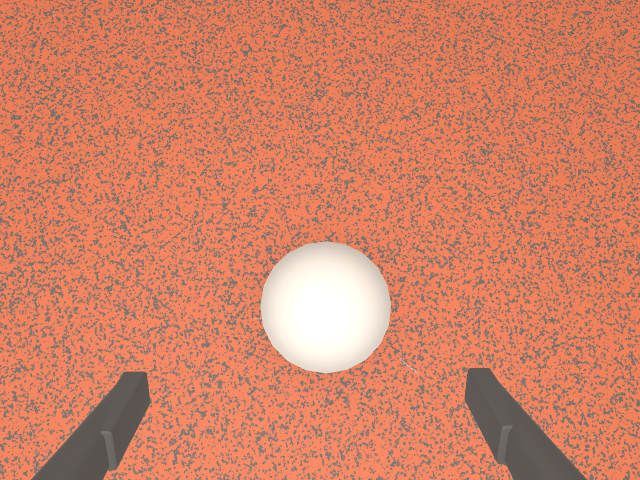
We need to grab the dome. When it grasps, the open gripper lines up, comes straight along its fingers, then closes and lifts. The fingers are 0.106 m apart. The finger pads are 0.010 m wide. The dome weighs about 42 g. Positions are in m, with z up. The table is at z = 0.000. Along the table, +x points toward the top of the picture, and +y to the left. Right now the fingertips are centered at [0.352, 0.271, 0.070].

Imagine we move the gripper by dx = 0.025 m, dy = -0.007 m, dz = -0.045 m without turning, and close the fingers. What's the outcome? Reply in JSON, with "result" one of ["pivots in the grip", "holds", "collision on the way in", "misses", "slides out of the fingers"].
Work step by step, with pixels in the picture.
Open fingertips: [203, 319] and [442, 317]
Their height above the table: 0.024 m
Way in: clear.
The fingers overlap it by 0.008 m from their tips.
They meet a corner or a slope.
That's too steep for friction to hold.
Answer: {"result": "slides out of the fingers"}
